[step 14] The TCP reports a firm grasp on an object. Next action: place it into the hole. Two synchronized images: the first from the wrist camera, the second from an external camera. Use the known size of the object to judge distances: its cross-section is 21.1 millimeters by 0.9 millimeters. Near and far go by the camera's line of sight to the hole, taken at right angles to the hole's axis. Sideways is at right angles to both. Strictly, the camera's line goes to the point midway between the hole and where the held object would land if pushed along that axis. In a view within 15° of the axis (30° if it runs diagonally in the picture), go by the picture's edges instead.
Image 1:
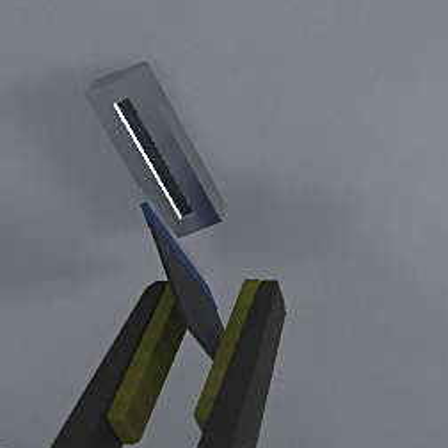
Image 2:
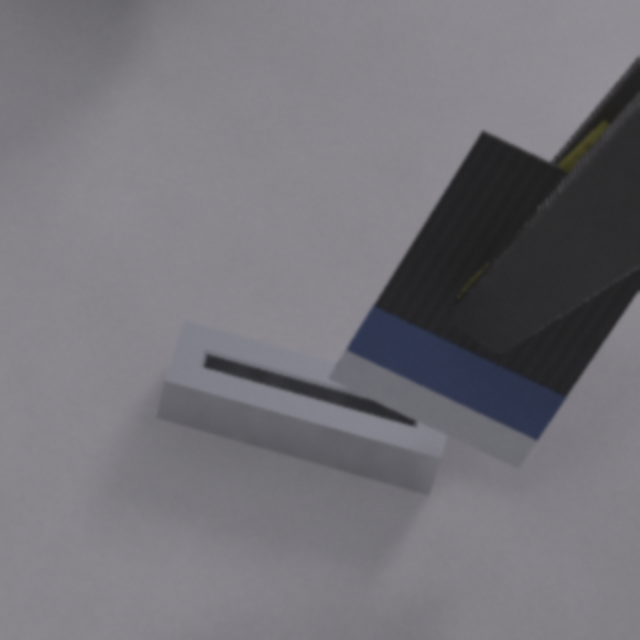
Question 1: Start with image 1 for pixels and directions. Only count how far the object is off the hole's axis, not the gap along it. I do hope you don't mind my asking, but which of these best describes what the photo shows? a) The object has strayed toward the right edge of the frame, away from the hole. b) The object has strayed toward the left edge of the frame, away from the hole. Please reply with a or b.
a
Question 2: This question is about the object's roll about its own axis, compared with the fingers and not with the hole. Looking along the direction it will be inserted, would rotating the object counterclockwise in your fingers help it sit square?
No
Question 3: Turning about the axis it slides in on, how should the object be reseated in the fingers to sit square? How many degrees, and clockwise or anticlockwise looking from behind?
14 degrees clockwise
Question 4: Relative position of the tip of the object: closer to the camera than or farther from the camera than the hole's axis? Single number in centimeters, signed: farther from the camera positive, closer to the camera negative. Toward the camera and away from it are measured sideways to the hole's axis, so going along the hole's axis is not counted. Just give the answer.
+1.04
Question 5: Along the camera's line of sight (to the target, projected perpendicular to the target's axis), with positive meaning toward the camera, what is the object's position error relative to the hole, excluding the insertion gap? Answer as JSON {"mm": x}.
{"mm": -10.4}
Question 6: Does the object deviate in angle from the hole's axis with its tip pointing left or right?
Left
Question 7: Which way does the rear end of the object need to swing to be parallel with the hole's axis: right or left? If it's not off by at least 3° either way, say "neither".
Left
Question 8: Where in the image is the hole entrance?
[155, 160]
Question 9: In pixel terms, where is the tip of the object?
[170, 233]
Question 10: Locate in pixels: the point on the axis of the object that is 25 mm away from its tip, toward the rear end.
[207, 332]
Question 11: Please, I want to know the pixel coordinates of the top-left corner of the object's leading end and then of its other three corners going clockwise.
[135, 190], [141, 187], [203, 272], [198, 275]
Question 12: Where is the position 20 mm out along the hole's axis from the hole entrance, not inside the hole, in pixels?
[128, 222]
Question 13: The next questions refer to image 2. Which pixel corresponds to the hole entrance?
[310, 388]
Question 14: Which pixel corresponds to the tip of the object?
[423, 421]
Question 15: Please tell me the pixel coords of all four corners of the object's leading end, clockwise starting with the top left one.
[330, 374], [518, 463], [518, 469], [329, 379]
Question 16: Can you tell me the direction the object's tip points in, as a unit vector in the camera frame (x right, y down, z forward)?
[-0.35, 0.75, 0.56]
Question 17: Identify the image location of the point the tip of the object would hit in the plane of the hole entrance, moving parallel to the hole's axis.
[418, 438]
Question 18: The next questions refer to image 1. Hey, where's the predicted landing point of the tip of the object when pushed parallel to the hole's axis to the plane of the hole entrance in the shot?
[173, 225]
